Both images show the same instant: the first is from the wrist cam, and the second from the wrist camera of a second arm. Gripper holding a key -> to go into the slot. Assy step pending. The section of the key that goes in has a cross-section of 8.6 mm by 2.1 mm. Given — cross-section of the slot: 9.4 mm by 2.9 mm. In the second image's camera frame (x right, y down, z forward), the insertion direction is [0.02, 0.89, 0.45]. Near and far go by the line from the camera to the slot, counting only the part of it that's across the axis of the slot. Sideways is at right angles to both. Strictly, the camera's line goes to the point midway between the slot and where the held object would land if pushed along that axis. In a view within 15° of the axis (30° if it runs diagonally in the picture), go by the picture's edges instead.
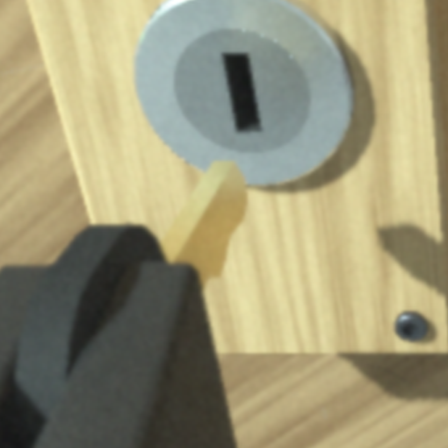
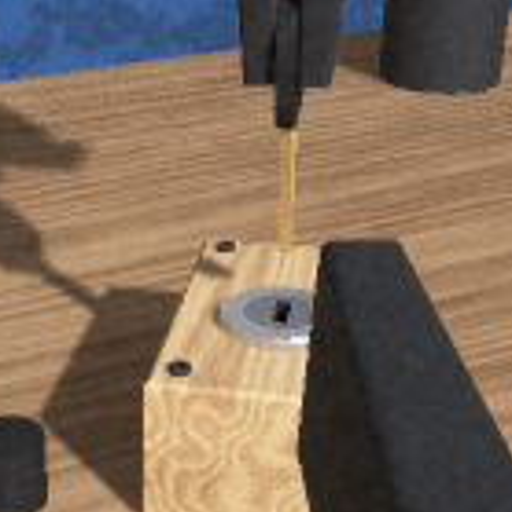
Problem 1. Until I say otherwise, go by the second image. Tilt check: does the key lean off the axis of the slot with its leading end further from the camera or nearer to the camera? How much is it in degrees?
Further, 8°

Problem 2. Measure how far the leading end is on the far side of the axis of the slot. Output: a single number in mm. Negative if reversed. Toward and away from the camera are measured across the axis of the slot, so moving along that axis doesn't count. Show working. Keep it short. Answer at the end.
The second image: leading end at (285, 250), slot at (282, 311)
The first image: leading end at (236, 189), slot at (242, 93)
Let g be the gap along the axis, d the offset away from the second image's camera, and s the offset to the right in the second image
s ≈ 0.0 mm
In the second image it looks 11.9 mm out along the axis: 0.9 g + 0.44 d = 11.9
In the first image it looks 3.3 mm across the axis (right is positive): 0.57 d - 0.82 s = 3.3
Solving: g = 10.4 mm, d = 5.8 mm
=> 5.8

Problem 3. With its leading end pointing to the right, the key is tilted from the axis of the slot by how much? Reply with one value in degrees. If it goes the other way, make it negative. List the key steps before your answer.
Leading end at (285, 250)
30 mm back along its center line: (290, 106)
If it were straight, that would be at (293, 97)
The difference has a component of 2.8 px to the left
At about 5.68 px/mm, that's 2.8 / 5.68 = 0.5 mm
Its back end leans asin(0.5 / 30) = 1° that way, so its leading end points to the right
=> 1
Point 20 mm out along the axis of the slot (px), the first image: (199, 188)
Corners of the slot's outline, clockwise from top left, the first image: (221, 52), (248, 51), (262, 132), (236, 132)
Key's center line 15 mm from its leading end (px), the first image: (200, 252)
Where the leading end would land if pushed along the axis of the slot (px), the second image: (282, 298)
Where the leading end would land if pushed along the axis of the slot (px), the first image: (255, 141)
